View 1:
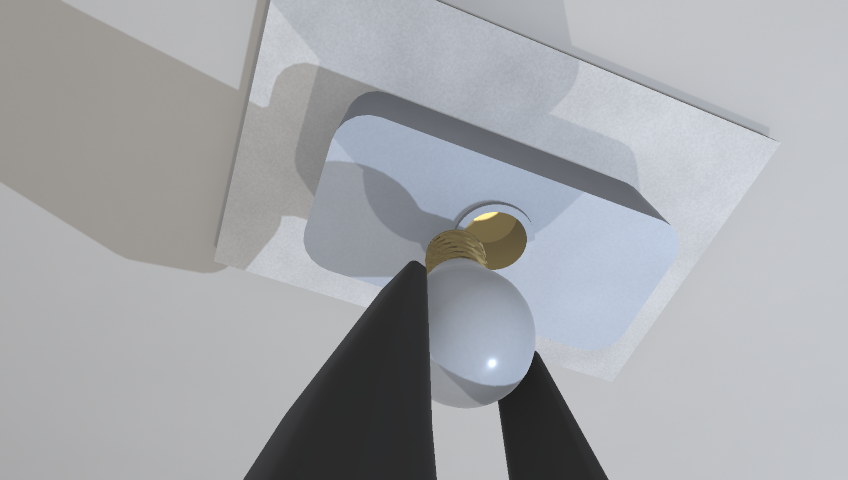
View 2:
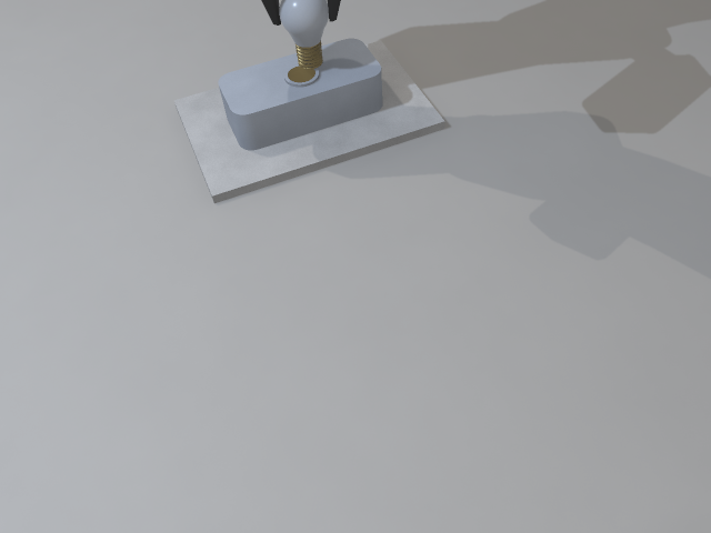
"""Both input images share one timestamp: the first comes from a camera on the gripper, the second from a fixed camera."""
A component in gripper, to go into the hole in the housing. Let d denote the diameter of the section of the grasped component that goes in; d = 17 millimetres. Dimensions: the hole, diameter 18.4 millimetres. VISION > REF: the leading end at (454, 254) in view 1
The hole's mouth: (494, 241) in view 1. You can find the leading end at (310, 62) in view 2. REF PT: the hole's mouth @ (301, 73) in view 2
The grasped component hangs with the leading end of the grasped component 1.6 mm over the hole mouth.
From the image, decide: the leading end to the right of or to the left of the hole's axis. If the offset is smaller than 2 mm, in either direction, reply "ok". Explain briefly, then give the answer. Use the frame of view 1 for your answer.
Leading end at (454, 254), hole at (494, 241)
Gap along the axis ≈ 1.6 mm
Pushed straight in, it lands at (454, 252)
Its miss has a component of 40.7 px to the left
Scale that way ≈ 3.56 px/mm
Offset = 40.7 / 3.56 = 11.4 mm
Answer: Left
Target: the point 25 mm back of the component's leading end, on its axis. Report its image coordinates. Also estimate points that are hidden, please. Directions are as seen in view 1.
(460, 305)
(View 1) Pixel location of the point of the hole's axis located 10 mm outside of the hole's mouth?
(498, 259)
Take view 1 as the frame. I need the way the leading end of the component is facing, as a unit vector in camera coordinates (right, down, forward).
[0.00, -0.46, 0.89]
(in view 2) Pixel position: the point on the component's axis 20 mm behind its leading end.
(307, 35)
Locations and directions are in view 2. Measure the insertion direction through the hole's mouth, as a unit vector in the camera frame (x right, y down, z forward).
[0.06, 0.63, 0.77]
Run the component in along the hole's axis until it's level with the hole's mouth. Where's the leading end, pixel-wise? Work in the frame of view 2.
(311, 64)
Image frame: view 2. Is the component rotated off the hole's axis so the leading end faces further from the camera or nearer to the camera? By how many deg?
0°
